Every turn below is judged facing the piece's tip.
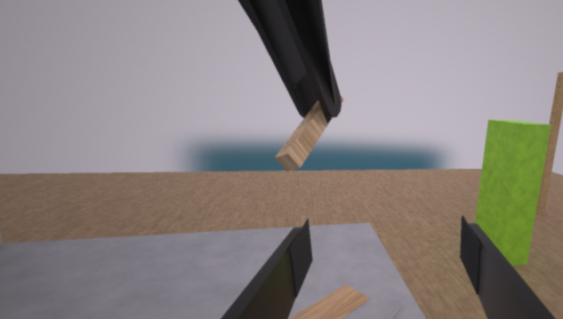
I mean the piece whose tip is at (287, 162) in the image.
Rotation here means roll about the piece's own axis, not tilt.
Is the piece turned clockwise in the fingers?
no
